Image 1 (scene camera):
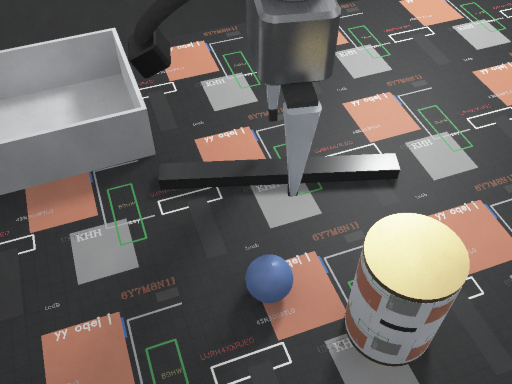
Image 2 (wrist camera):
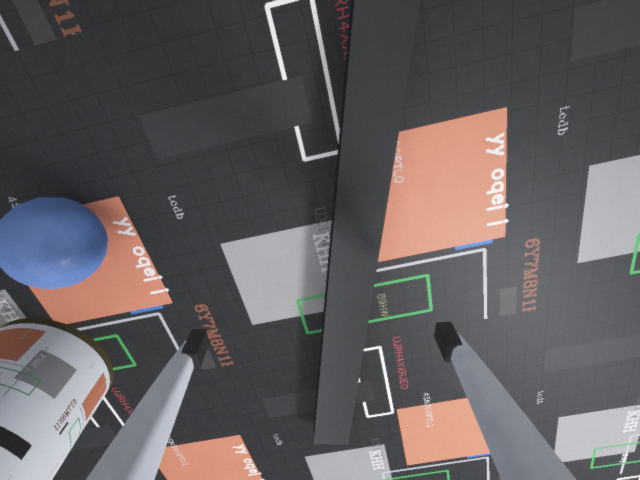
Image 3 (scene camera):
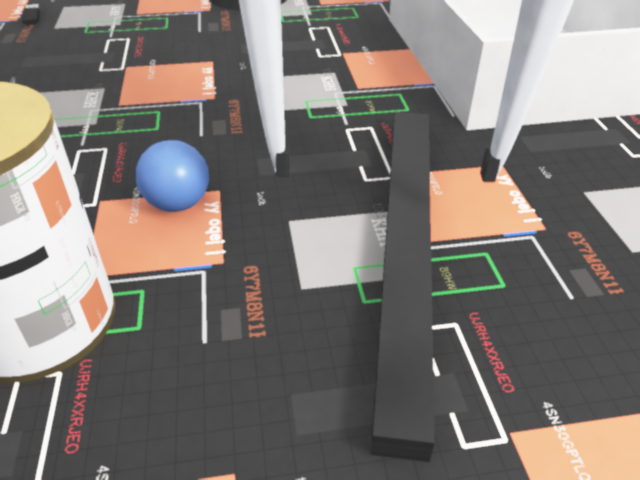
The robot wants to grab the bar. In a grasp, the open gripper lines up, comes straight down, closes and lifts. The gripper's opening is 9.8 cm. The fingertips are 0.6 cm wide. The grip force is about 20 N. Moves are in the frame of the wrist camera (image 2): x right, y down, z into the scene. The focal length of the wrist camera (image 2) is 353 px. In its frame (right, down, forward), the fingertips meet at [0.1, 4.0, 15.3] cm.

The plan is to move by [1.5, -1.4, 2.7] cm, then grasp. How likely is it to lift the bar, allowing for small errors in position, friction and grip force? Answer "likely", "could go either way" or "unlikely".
unlikely

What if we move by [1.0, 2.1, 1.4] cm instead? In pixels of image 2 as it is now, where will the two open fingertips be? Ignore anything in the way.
[237, 373] and [445, 367]
